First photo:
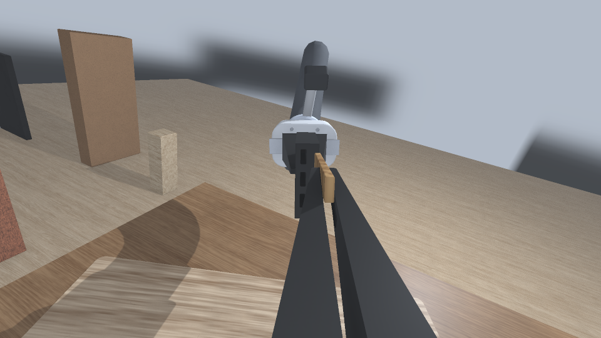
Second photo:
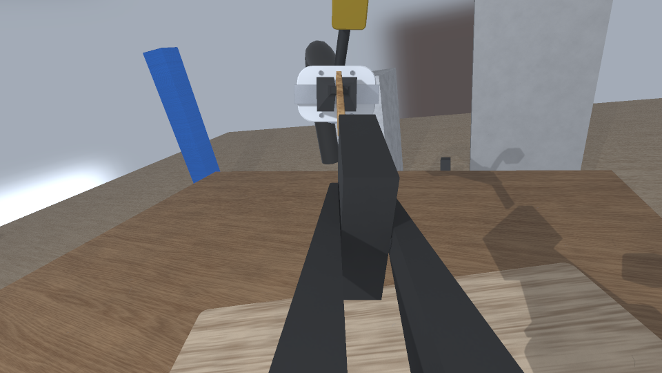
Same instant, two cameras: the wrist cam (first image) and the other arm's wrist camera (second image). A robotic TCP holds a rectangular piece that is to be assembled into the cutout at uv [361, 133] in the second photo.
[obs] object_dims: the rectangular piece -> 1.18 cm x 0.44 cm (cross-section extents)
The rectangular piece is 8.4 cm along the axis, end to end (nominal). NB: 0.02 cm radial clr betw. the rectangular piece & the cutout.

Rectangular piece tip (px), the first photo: [317, 160]
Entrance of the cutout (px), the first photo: [303, 156]
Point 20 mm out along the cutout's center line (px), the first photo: [303, 163]
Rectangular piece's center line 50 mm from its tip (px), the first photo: [322, 174]
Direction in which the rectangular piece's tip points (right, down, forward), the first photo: [0.00, -0.18, 0.98]
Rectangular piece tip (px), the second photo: [341, 127]
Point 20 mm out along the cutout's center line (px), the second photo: [358, 120]
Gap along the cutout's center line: 10.0 mm
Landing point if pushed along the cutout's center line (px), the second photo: [342, 133]
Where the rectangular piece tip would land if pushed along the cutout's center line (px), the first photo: [316, 157]
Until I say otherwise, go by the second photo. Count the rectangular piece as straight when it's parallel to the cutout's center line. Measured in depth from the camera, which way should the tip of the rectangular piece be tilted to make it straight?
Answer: Toward the camera
